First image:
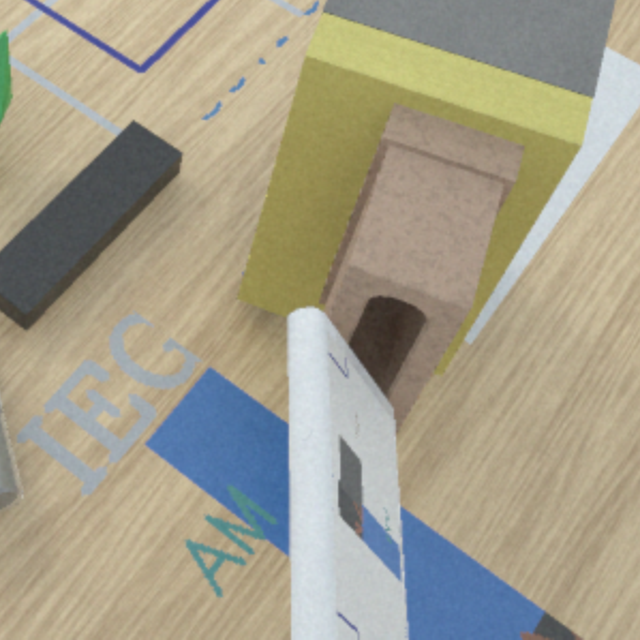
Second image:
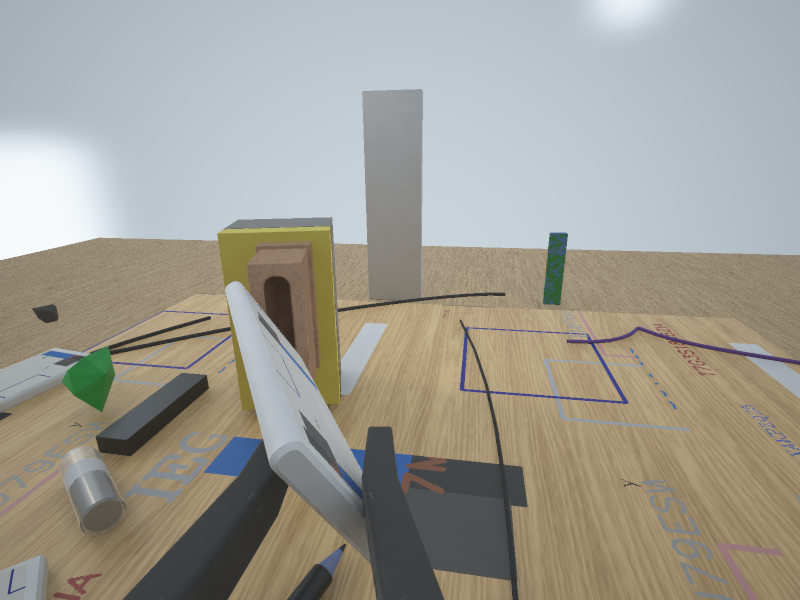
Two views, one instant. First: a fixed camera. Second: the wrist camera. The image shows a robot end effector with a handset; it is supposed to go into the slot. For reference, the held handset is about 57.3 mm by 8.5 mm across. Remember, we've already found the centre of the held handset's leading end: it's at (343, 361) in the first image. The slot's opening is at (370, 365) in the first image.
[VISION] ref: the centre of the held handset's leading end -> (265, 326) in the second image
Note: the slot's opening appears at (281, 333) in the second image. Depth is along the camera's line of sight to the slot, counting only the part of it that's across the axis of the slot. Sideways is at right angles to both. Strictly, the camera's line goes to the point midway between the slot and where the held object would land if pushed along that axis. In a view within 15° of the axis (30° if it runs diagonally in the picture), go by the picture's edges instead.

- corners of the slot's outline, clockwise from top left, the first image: (372, 292), (431, 313), (368, 428), (319, 408)
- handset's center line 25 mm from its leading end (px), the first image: (347, 464)
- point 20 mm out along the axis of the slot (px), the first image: (348, 437)
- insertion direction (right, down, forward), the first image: [0.40, -0.73, 0.55]
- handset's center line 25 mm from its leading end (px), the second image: (273, 345)
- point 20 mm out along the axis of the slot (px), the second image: (275, 349)
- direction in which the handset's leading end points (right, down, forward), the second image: [-0.41, -0.30, 0.86]
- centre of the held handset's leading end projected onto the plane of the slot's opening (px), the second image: (267, 322)
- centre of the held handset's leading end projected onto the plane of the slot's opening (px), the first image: (349, 342)
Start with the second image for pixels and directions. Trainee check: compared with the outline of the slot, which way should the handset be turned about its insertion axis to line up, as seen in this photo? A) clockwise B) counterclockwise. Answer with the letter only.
A
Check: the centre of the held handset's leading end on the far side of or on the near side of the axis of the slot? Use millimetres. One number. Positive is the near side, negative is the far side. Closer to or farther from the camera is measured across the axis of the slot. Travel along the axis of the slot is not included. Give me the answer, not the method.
3.2
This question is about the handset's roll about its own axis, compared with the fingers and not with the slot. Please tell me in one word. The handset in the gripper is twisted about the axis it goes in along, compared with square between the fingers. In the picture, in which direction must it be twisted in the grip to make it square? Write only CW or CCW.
CW
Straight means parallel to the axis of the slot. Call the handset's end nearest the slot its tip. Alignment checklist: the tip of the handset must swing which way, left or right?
right
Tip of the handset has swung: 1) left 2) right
1
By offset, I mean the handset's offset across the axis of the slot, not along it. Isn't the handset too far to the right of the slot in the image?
No
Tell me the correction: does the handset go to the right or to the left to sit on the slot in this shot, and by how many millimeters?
To the right, 8.8 millimeters
